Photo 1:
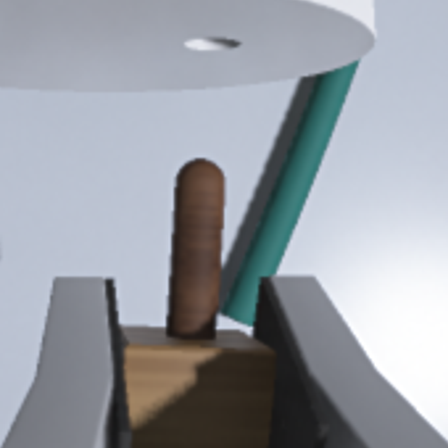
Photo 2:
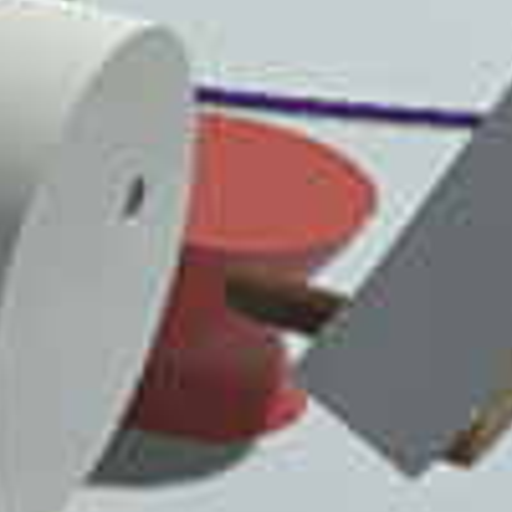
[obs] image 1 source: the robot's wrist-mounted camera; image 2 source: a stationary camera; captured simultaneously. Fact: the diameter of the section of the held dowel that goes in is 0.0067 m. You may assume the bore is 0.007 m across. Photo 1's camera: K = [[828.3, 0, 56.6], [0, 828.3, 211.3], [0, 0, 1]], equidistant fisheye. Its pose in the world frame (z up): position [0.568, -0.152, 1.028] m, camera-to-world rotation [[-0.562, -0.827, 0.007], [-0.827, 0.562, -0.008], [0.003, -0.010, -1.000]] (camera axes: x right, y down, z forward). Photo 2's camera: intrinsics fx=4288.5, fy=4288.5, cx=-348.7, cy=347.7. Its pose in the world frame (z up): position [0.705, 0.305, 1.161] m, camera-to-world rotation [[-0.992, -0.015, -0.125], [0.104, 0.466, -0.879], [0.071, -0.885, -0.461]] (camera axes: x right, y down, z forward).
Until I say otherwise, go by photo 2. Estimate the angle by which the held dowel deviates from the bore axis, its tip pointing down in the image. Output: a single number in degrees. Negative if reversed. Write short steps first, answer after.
Tip at (225, 283)
30 mm back along its center line: (443, 354)
If it were straight, that would be at (448, 348)
The difference has a component of 7.8 px down in the image
At about 8.02 px/mm, that's 7.8 / 8.02 = 1.0 mm
Its tail end leans asin(1.0 / 30) = 2° that way, so its tip points up in the image
=> -2
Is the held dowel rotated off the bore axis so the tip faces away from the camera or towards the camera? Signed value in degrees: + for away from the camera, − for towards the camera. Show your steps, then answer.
If it were straight, the held dowel would be seen about 74° from end-on
It's seen about 71° from end-on
Its tail end leans 74 - 71 = 3° towards the camera, so its tip points away from the camera
=> 3
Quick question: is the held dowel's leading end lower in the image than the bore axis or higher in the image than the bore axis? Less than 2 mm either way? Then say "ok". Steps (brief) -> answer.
Tip at (225, 283), bore at (134, 202)
Gap along the axis ≈ 13.7 mm
Pushed straight in, it lands at (126, 255)
Its miss has a component of 52.6 px down in the image
Scale that way ≈ 7.79 px/mm
Offset = 52.6 / 7.79 = 6.8 mm
=> Lower
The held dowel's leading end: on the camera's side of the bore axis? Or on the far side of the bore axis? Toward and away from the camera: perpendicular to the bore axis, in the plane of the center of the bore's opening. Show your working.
Photo 2: tip at (225, 283), bore at (134, 202)
Photo 1: tip at (201, 158), bore at (213, 44)
Let g be the gap along the axis, d the offset away from photo 2's camera, and s the offset downward in photo 2
s ≈ 6.8 mm
In photo 2 it looks 13.9 mm out along the axis: 0.95 g + 0.3 d = 13.9
In photo 1 it looks -1.8 mm across the axis (right is positive): 0.79 d - 0.61 s = -1.8
Solving: g = 13.7 mm, d = 3.0 mm
=> Far side
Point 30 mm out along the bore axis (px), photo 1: (215, 288)
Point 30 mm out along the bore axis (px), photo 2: (355, 265)
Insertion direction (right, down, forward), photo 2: [-0.88, -0.27, 0.39]
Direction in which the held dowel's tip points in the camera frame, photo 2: [-0.85, -0.30, 0.43]
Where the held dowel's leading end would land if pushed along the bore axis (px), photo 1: (200, 55)
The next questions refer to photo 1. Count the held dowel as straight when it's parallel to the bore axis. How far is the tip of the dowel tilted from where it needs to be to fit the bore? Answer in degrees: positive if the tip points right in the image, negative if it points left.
+3°
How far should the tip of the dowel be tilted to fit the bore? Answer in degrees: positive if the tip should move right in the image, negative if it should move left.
-3°
